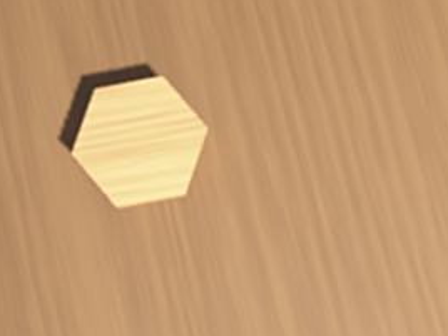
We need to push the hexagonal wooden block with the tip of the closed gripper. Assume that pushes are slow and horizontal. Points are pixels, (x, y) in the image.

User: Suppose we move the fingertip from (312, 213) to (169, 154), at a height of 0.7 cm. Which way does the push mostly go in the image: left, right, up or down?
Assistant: left

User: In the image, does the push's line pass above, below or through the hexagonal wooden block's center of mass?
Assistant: Through it

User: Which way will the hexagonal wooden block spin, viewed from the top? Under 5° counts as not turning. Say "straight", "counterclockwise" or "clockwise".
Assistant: straight
